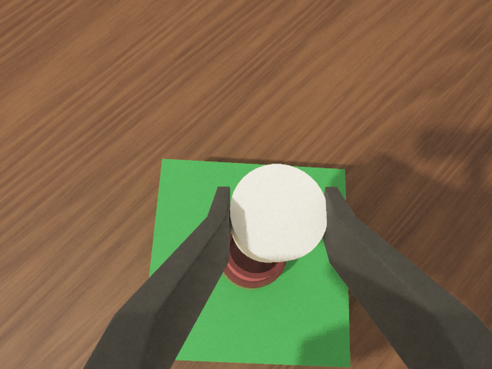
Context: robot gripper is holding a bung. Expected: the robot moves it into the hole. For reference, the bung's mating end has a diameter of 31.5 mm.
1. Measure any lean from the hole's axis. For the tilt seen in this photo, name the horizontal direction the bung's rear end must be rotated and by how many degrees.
Left, 3.0°

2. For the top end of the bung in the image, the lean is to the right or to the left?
right

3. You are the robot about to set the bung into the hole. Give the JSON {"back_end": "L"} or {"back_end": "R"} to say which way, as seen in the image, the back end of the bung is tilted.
{"back_end": "R"}

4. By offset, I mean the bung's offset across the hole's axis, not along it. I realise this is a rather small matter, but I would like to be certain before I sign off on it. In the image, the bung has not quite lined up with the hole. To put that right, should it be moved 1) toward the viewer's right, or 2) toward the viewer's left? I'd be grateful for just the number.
1

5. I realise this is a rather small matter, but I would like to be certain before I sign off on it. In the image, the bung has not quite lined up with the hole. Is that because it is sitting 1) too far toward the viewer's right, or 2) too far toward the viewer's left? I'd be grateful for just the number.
2

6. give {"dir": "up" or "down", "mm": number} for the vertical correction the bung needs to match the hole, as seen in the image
{"dir": "up", "mm": 2}
